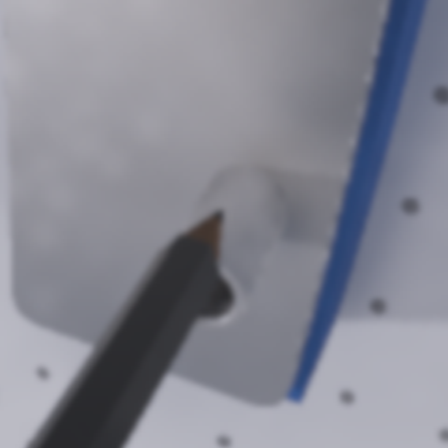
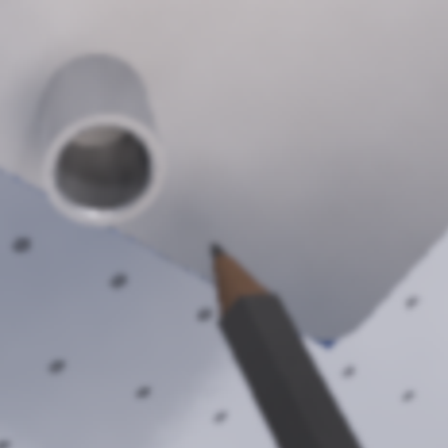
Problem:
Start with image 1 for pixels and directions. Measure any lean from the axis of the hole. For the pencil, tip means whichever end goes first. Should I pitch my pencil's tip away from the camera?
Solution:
No.
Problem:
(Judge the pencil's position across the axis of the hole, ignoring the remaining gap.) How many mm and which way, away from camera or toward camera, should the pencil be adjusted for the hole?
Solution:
18.0 mm away from the camera.
